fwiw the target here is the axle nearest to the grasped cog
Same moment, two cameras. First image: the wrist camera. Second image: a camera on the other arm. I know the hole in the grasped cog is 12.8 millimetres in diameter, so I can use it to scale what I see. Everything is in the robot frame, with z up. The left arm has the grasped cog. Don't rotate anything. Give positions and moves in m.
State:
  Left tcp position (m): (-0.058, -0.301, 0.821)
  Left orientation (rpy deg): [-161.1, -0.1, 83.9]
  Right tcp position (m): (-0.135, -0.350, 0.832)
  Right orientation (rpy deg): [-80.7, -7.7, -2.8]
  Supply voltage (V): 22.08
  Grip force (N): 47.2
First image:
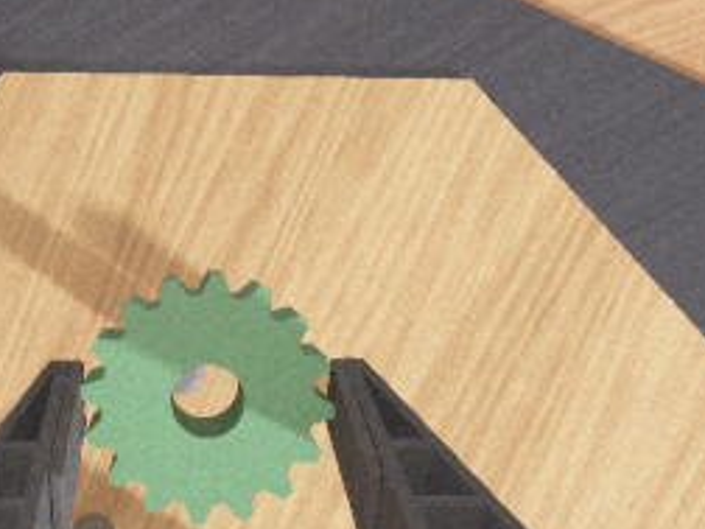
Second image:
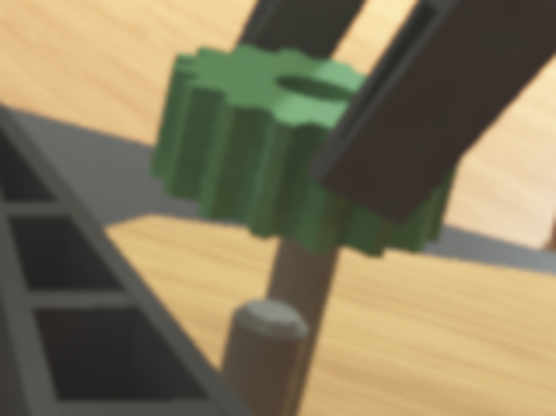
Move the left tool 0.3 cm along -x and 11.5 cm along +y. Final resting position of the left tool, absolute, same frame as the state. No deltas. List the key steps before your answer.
Now at (-0.058, -0.301, 0.821)
Move by (-0.003, 0.115, 0.000)
x: -0.058 - 0.003 = -0.061
y: -0.301 + 0.115 = -0.186
z: 0.821 + 0.000 = 0.821
Answer: (-0.061, -0.186, 0.821)
